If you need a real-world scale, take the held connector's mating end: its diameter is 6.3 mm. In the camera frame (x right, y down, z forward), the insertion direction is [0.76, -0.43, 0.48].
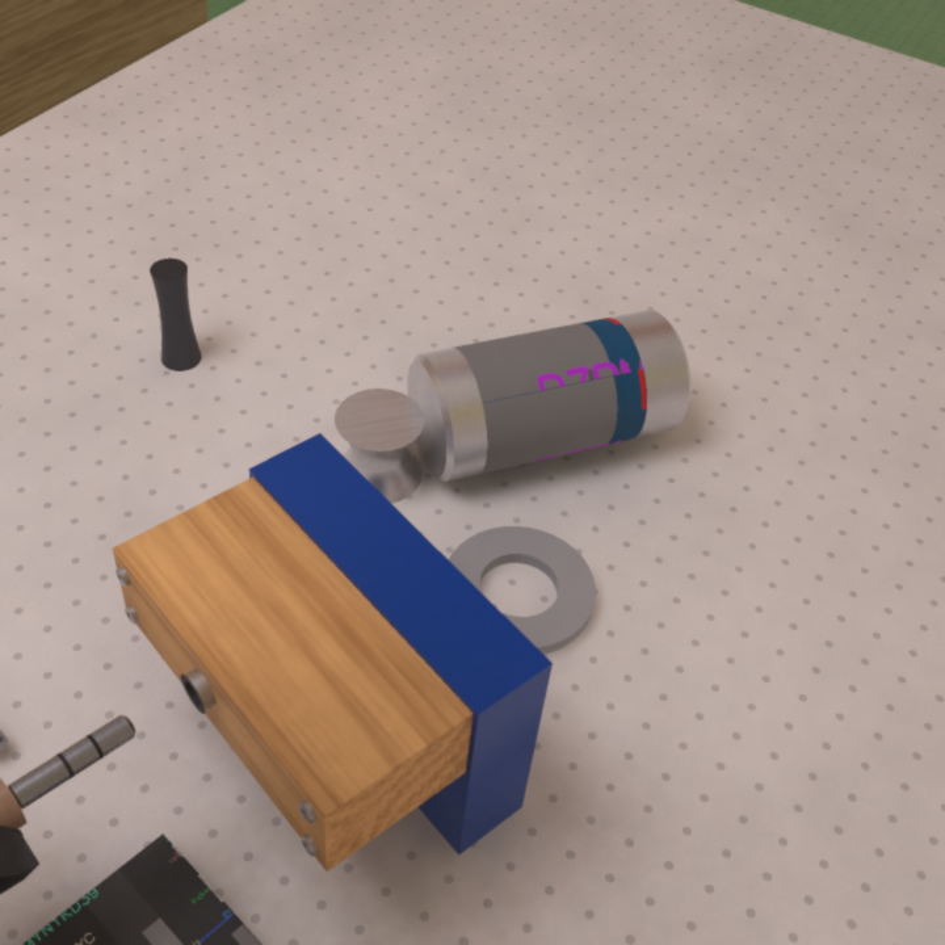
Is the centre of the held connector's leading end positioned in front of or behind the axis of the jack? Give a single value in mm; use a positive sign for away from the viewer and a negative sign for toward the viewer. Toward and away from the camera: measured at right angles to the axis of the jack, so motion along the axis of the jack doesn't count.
-0.9
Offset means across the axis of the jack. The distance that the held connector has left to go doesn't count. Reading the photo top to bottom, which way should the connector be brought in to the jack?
Toward the bottom
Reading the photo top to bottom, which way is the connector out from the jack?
Toward the top
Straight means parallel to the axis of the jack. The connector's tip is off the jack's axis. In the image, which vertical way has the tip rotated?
Up
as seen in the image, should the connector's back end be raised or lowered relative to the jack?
it should be raised.
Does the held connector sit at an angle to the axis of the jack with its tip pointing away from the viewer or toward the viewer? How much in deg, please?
away, 3°
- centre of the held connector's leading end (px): (130, 724)
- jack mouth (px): (192, 693)
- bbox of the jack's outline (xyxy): [185, 681, 200, 706]
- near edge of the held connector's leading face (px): (132, 723)
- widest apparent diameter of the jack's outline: 28 px
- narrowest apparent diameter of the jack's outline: 6 px
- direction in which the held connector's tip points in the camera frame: [0.73, -0.45, 0.52]
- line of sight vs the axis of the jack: 78°
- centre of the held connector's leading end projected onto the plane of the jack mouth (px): (190, 688)
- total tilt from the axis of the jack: 3°
